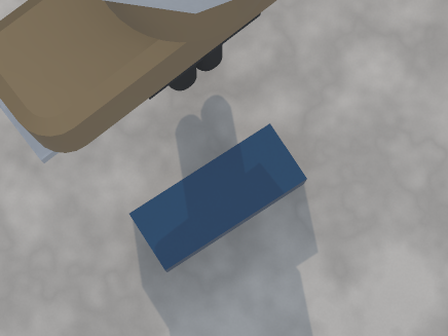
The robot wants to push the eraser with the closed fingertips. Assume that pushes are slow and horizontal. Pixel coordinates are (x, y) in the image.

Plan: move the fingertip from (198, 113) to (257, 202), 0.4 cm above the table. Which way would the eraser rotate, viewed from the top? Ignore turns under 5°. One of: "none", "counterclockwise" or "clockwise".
clockwise
